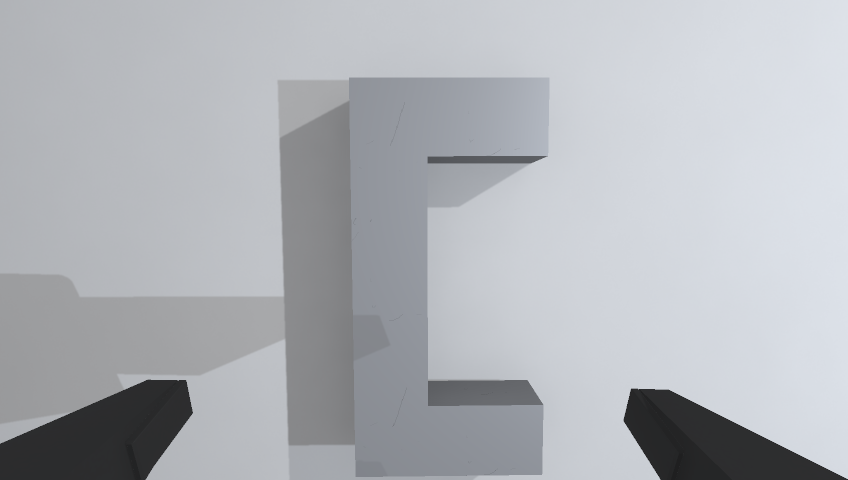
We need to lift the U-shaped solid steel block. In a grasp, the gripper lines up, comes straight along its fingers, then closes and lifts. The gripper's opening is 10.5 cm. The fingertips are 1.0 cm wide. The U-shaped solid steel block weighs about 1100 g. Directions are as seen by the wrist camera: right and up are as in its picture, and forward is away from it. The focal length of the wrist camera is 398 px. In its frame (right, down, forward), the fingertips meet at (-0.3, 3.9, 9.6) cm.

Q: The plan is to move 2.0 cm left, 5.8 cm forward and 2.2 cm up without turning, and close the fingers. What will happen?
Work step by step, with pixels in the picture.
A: Open fingertips: (228, 279) and (499, 285)
Their height above the table: 1.0 cm
Way in: clear.
The fingers overlap it by 1.3 cm from their tips.
Width at the pads: 2.7 cm
Once gripped, the pads press on it head-on.
Weight: about 1100 g
Center of mass: (425, 278)
The pads can hold that.
Answer: It's held firmly, and lifts cleanly.

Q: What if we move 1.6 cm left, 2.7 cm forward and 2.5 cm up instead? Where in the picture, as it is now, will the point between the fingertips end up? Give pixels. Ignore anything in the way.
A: (360, 283)

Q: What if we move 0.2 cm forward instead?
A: (410, 396)

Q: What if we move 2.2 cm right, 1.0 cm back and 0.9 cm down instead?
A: (510, 457)

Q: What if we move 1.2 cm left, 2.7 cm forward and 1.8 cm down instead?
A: (373, 423)

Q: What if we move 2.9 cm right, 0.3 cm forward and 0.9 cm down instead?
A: (527, 430)

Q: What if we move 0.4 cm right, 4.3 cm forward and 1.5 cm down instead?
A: (425, 393)
